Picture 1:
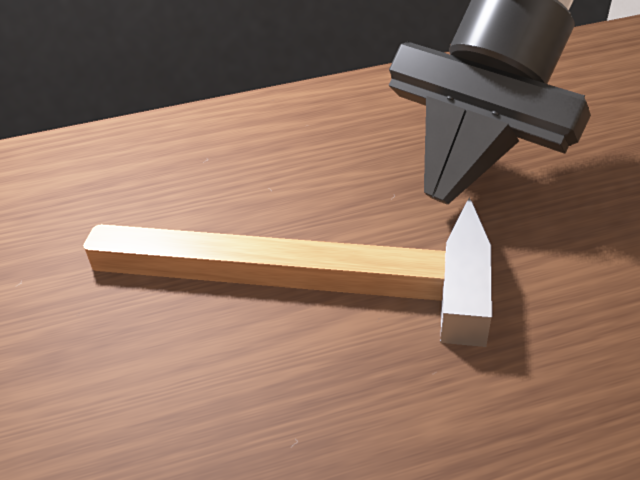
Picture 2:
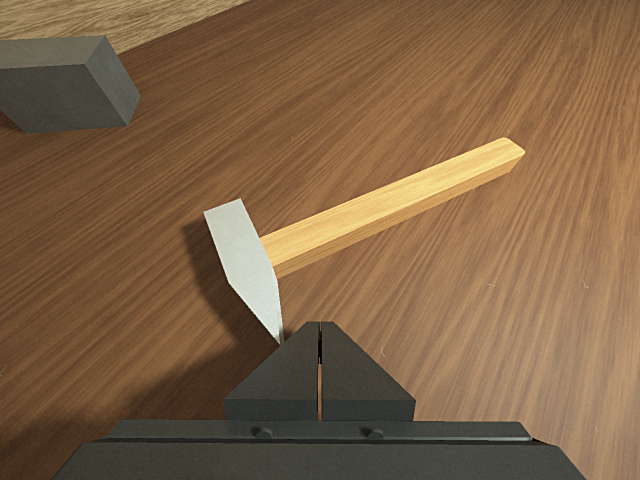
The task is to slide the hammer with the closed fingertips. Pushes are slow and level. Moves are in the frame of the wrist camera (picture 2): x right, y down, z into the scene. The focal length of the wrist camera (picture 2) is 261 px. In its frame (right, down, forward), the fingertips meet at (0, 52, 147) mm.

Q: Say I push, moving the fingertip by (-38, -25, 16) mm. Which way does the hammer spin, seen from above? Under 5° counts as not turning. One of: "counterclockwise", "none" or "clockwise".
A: clockwise

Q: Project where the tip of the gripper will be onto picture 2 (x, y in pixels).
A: (258, 282)

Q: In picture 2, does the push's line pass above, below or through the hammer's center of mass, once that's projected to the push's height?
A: Below it

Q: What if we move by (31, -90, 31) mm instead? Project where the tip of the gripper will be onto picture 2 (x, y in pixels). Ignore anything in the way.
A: (366, 183)

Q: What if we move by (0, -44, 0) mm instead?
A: (320, 254)
